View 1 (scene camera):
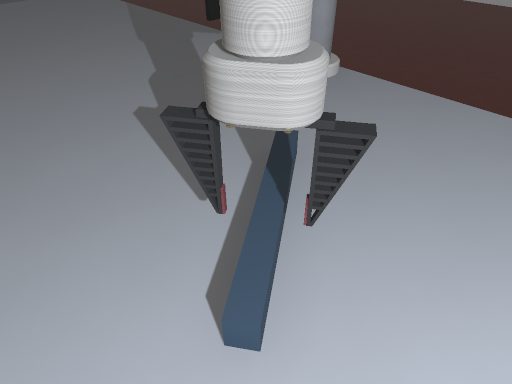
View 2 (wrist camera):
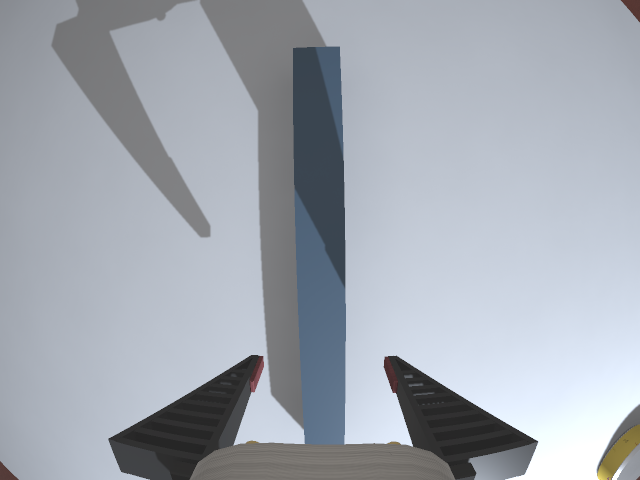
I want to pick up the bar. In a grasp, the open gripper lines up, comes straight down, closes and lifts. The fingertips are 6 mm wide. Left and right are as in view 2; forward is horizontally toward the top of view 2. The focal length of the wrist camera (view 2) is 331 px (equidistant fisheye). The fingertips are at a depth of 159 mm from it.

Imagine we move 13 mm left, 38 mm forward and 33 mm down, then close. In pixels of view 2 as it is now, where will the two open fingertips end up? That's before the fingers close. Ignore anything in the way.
(249, 275) and (355, 276)

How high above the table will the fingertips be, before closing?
10 mm

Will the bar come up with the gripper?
Yes

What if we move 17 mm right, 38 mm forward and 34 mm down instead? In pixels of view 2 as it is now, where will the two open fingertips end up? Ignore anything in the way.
(299, 274) and (405, 274)

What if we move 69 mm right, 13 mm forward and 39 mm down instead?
(386, 312) and (477, 308)

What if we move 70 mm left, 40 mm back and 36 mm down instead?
(177, 381) and (262, 389)
